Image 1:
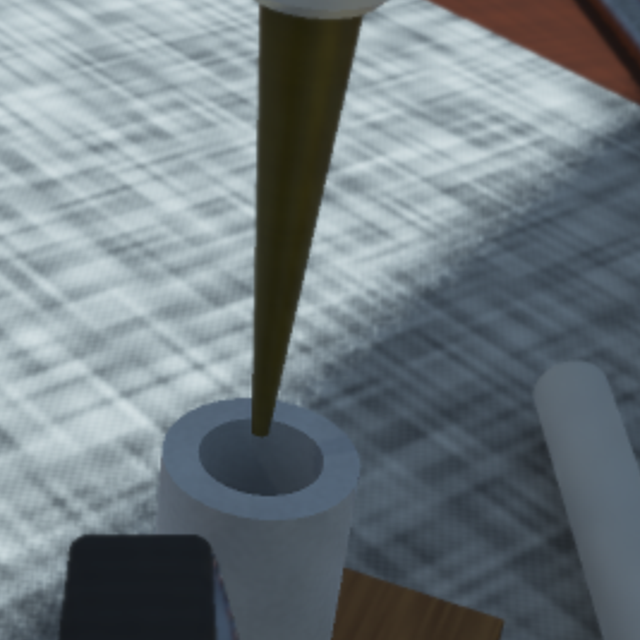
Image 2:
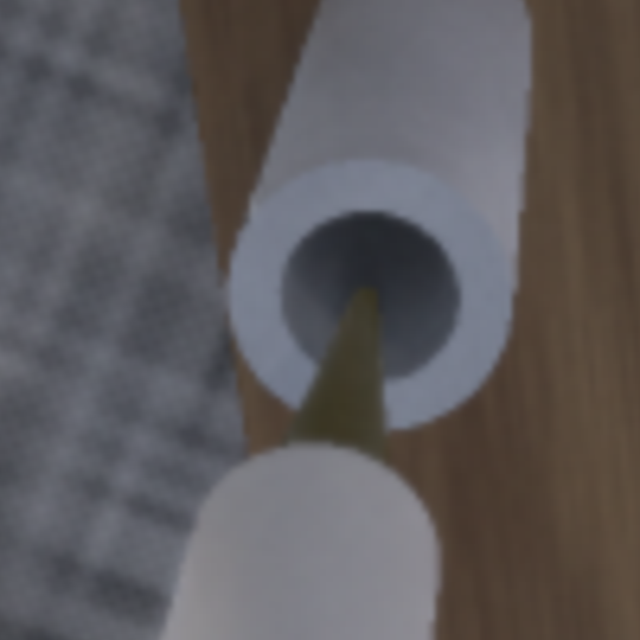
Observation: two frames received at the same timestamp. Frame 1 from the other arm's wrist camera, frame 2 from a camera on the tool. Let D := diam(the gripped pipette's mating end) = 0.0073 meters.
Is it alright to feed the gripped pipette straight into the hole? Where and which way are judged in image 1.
Yes. It's lined up and straight, so guide it straight in.

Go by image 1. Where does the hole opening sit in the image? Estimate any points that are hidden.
(261, 456)

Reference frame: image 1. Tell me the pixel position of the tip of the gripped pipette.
(260, 431)

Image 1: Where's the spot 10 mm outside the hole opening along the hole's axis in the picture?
(273, 354)

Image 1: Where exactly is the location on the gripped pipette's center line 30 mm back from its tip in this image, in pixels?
(302, 84)

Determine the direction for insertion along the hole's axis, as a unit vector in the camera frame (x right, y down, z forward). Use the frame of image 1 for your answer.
[-0.07, 0.80, 0.60]

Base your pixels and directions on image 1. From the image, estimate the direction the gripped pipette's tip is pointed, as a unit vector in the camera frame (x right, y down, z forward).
[-0.07, 0.80, 0.59]

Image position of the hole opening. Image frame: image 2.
(370, 297)

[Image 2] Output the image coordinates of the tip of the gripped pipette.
(365, 299)

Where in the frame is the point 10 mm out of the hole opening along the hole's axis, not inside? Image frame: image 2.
(358, 355)

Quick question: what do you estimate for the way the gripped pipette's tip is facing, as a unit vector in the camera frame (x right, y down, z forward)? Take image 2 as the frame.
[0.00, -0.40, 0.92]

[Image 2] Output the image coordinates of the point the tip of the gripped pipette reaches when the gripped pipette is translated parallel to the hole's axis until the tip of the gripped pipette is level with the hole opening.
(368, 282)

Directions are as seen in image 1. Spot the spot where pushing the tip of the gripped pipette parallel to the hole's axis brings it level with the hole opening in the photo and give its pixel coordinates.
(256, 462)
